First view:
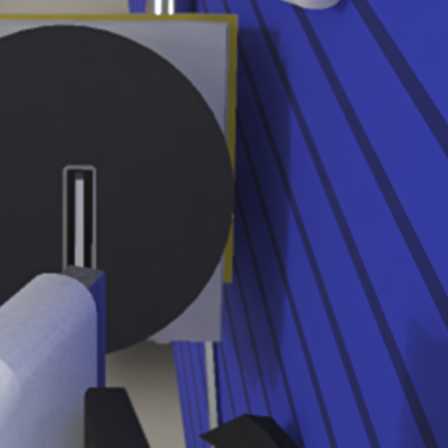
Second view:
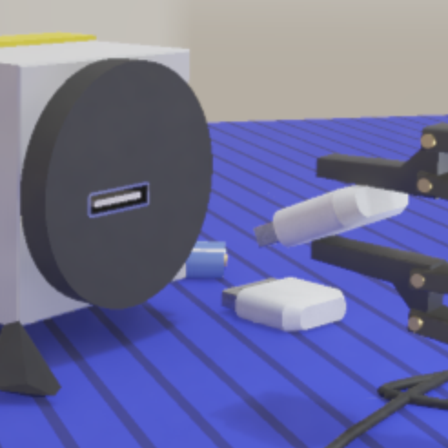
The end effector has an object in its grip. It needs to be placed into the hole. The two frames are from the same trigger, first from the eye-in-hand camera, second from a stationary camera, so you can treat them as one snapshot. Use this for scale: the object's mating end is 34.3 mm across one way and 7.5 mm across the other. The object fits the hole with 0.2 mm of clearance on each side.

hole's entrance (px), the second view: (119, 199)
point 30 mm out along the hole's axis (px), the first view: (81, 258)
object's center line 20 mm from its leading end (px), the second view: (325, 216)
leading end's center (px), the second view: (285, 230)
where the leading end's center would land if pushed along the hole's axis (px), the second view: (119, 199)
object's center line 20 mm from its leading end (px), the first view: (42, 409)
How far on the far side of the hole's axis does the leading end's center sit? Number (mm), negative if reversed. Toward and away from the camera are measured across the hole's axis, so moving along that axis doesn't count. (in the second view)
0.0
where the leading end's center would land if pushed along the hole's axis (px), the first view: (79, 225)
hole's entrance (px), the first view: (79, 225)
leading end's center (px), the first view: (87, 353)
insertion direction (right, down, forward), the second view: [-0.77, -0.06, 0.63]
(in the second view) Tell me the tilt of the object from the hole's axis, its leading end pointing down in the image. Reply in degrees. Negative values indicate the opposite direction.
22.1
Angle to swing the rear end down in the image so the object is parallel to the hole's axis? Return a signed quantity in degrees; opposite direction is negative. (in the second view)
22.1
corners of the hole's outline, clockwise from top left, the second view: (90, 195), (147, 184), (147, 202), (90, 215)
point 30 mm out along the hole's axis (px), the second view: (176, 210)
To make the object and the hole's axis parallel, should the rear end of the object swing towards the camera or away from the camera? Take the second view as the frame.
away
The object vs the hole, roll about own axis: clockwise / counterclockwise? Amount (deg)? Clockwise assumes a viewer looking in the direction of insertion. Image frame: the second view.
0.1° counterclockwise
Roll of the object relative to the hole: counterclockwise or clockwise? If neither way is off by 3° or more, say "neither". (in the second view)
neither
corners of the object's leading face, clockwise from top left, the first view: (68, 263), (106, 270), (106, 442), (70, 431)
